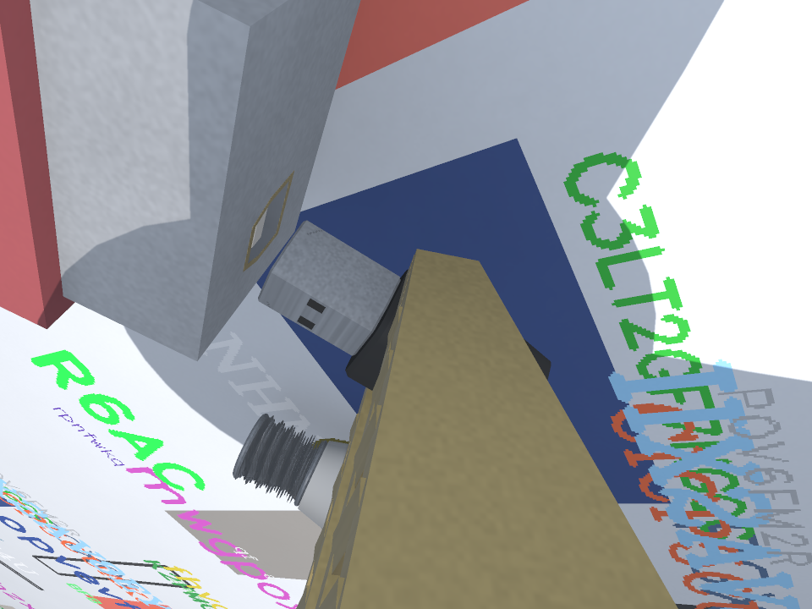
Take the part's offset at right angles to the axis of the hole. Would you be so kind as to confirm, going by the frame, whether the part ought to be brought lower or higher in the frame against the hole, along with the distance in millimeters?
Higher, 3 mm

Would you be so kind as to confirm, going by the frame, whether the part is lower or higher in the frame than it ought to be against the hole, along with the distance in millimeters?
Lower, 3 mm

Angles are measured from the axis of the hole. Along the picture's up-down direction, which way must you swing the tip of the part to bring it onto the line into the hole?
Downward

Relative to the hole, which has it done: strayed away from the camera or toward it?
toward

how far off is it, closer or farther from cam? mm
closer, 4 mm

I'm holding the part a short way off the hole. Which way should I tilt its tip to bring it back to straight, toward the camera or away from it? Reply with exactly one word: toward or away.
away

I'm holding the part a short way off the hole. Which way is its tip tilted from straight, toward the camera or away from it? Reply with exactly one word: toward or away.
toward

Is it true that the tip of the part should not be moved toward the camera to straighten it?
Yes
